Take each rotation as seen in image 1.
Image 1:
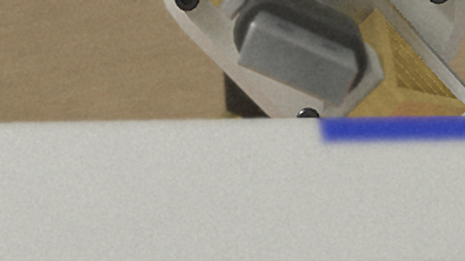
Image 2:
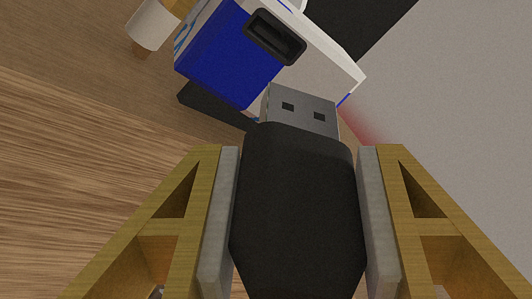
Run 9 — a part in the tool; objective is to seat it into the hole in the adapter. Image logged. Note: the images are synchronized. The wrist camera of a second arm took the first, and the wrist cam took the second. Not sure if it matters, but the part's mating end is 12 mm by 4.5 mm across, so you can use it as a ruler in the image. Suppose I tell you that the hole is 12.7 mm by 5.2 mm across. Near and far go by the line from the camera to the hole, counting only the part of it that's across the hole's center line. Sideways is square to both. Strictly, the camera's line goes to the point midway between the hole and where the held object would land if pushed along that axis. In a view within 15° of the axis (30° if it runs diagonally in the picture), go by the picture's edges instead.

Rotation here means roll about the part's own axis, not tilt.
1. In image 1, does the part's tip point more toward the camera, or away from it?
Toward

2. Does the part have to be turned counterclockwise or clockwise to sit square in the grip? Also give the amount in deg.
Clockwise, 21.4°
